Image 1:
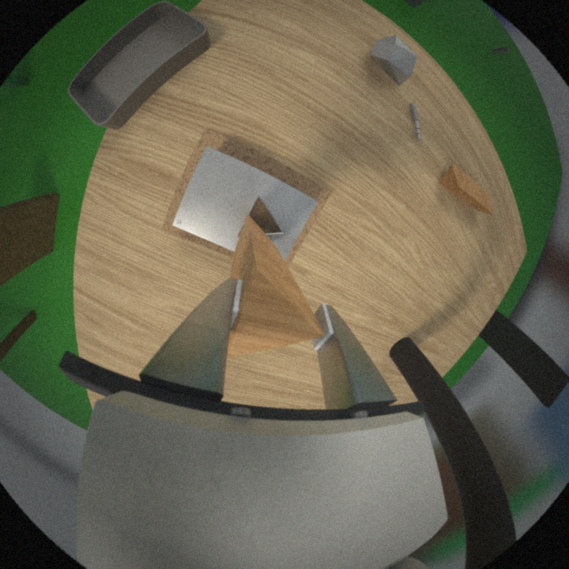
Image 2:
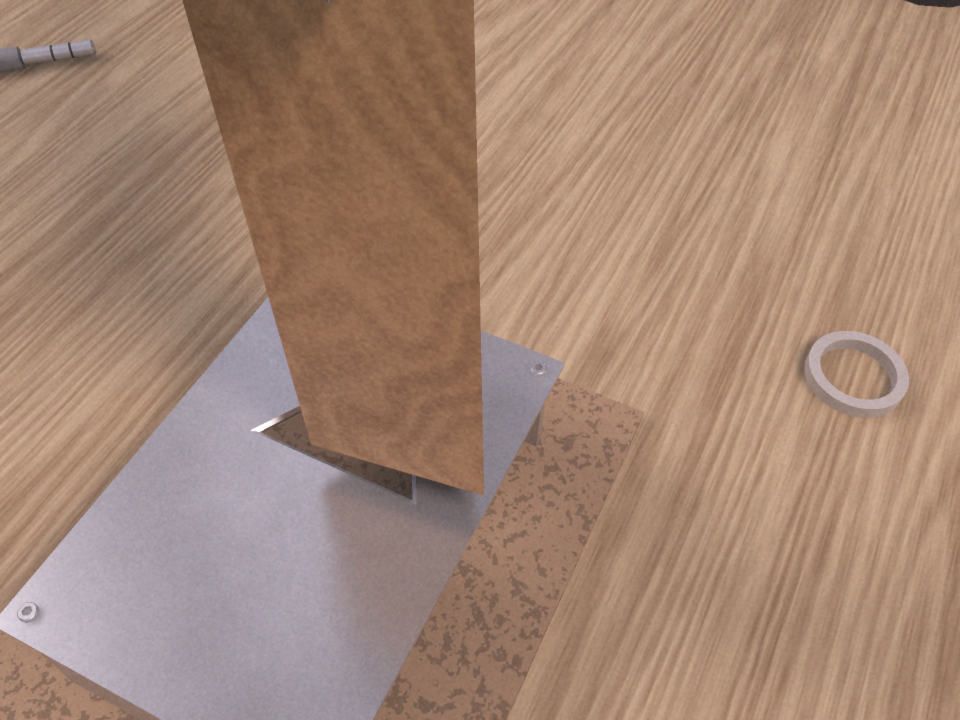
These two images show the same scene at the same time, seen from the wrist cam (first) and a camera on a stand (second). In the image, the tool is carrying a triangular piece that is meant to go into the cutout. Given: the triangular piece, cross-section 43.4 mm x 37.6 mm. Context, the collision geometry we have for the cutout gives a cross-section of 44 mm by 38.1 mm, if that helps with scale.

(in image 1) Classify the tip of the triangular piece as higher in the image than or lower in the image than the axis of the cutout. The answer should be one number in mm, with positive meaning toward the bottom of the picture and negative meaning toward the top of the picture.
14
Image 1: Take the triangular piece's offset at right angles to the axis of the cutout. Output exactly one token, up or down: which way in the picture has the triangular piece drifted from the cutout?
down
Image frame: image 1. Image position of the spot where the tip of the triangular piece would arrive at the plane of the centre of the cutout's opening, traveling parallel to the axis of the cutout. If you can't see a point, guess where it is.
(252, 236)
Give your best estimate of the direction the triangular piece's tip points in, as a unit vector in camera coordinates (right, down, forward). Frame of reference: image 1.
[-0.18, -0.42, 0.89]
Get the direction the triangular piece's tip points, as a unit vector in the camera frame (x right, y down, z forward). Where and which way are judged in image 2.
[0.01, 0.63, 0.78]
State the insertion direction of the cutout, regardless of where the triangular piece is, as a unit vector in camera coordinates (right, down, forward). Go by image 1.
[-0.16, -0.45, 0.88]
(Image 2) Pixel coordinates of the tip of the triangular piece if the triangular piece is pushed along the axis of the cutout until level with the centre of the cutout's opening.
(417, 451)
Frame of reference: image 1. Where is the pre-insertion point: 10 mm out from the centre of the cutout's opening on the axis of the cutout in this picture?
(260, 223)
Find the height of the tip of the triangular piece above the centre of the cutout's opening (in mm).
10 mm
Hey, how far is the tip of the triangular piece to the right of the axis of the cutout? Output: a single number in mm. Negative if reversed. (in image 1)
-8
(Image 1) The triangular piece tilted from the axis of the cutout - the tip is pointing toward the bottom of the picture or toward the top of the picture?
Down
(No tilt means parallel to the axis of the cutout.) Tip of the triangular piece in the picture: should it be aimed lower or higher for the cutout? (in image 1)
higher
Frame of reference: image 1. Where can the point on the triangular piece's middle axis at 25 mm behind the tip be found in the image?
(253, 245)
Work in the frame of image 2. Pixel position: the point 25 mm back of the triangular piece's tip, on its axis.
(408, 365)
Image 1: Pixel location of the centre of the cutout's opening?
(260, 221)
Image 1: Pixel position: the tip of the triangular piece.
(252, 238)
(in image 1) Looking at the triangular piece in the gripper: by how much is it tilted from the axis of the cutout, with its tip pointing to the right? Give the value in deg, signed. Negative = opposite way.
-1.3
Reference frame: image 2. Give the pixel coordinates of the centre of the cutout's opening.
(360, 424)
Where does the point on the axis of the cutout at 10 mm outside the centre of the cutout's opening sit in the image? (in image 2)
(356, 402)
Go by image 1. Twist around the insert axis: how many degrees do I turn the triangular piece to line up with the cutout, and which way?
6.8°, clockwise
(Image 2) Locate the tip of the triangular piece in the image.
(416, 430)
